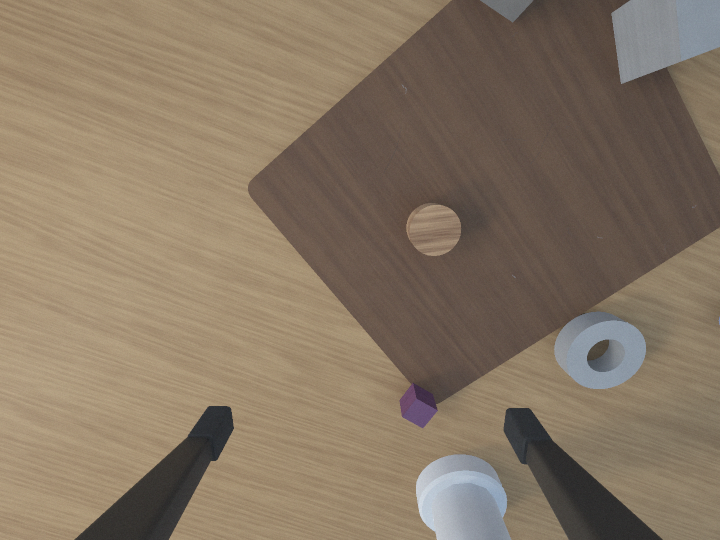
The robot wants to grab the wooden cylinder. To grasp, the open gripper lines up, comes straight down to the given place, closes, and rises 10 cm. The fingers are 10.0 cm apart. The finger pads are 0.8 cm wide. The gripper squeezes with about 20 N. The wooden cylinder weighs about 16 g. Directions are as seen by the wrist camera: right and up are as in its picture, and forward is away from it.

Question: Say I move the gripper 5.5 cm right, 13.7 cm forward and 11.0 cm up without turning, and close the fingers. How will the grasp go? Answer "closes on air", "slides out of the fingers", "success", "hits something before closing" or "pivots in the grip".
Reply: slides out of the fingers

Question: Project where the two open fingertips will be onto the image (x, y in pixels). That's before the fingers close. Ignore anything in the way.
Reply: (369, 200) and (496, 199)

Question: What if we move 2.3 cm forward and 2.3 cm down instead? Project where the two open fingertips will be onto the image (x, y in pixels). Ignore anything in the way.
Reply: (253, 446) and (480, 448)

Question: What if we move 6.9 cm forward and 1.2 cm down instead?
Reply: (279, 384) and (451, 384)
